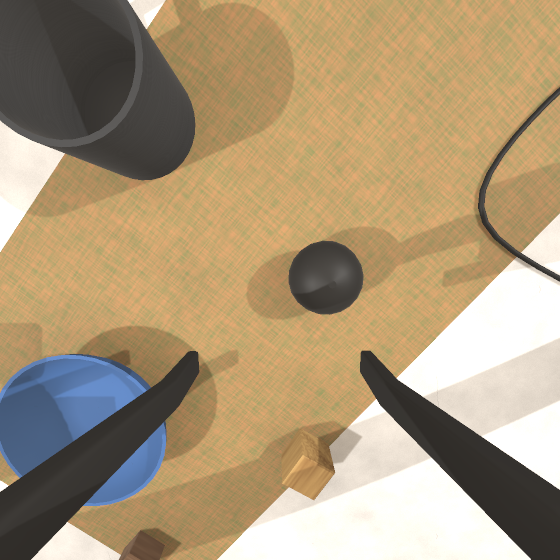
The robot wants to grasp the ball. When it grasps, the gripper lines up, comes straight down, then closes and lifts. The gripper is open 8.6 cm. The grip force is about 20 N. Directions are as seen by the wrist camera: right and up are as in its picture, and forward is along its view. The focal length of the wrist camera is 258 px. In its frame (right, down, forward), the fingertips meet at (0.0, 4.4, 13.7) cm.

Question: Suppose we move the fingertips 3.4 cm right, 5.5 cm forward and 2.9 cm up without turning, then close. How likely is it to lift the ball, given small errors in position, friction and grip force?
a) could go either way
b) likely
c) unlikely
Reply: a

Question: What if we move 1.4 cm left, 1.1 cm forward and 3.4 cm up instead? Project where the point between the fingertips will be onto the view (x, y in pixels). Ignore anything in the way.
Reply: (254, 296)

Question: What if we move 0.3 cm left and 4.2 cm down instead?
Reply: (274, 441)
